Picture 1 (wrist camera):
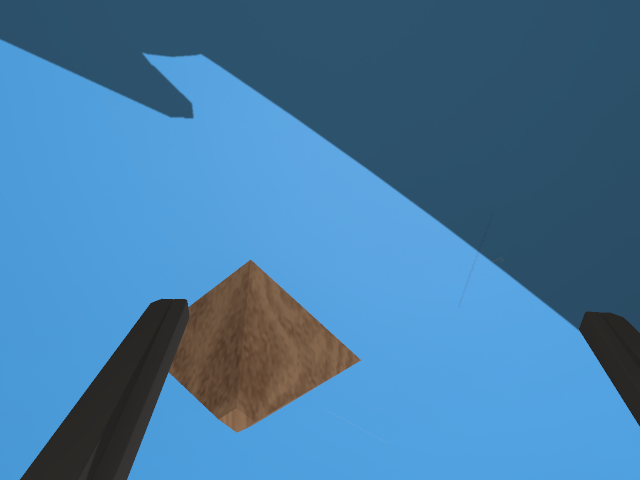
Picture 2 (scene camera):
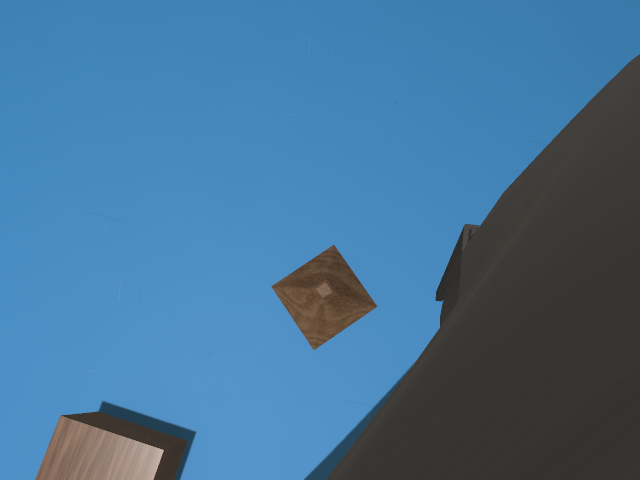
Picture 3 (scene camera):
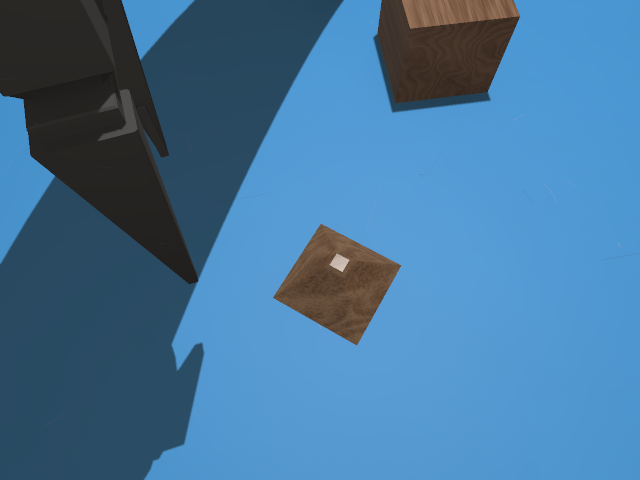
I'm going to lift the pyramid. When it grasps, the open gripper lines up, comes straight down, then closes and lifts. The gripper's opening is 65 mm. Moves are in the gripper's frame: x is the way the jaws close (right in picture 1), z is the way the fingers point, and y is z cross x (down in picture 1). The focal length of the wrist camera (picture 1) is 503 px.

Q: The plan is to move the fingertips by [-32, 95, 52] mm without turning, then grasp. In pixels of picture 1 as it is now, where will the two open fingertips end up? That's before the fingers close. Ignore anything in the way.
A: [165, 424] and [349, 430]

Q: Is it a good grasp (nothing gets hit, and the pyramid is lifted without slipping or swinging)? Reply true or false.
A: false
